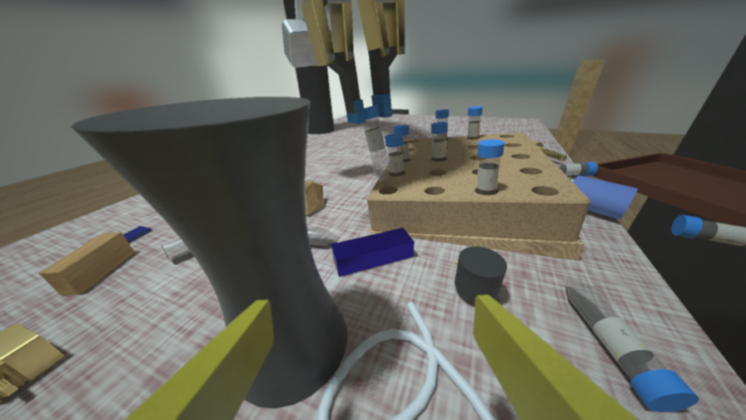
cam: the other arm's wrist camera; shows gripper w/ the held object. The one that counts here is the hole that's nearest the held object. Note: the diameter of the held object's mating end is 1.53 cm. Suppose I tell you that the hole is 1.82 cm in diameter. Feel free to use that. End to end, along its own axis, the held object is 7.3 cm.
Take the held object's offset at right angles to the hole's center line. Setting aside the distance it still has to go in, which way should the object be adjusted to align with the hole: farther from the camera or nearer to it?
Nearer

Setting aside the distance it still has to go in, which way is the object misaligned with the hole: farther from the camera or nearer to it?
Farther

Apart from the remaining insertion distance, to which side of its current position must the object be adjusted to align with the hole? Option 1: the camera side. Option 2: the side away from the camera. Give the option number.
1

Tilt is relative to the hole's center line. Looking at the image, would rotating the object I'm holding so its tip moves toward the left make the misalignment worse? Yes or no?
No

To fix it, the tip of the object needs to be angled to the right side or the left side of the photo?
It needs to be angled to the left side.

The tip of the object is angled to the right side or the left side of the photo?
It is angled to the right side.

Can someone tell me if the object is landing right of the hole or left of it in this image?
It's landing left of it.

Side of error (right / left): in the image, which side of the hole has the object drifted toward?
Left

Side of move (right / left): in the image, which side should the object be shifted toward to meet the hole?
Right

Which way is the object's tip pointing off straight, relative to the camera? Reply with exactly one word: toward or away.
toward

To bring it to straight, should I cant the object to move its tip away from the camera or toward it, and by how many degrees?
Tip away from the camera, 5°

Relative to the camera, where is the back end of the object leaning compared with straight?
Away from the camera
